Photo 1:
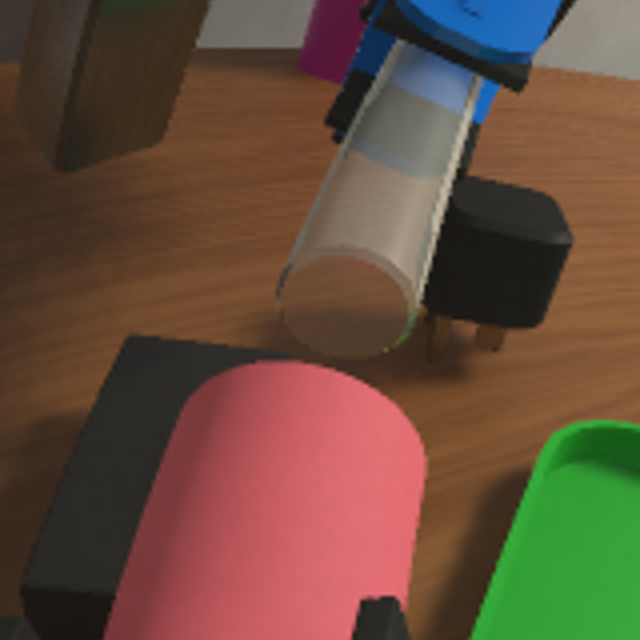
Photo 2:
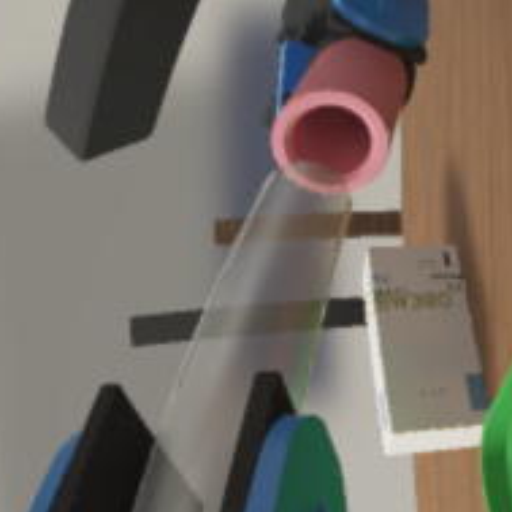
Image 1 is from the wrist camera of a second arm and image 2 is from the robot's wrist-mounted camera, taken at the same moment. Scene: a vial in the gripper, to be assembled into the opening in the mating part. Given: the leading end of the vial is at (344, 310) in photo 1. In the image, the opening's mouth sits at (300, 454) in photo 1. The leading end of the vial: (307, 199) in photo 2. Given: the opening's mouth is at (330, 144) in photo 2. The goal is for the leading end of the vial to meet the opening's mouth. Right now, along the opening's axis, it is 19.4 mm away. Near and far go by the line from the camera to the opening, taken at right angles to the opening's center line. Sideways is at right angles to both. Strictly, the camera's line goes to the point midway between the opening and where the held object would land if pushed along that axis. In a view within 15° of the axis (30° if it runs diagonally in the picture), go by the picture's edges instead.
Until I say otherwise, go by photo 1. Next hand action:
It's lined up and straight, so push it straight in.
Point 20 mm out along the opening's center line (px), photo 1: (345, 306)
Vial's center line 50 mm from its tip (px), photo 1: (424, 94)
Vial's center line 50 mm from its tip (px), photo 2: (219, 468)
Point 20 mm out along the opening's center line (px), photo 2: (306, 200)
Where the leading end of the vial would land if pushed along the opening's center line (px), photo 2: (330, 144)
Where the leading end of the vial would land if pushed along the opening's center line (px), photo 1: (300, 454)
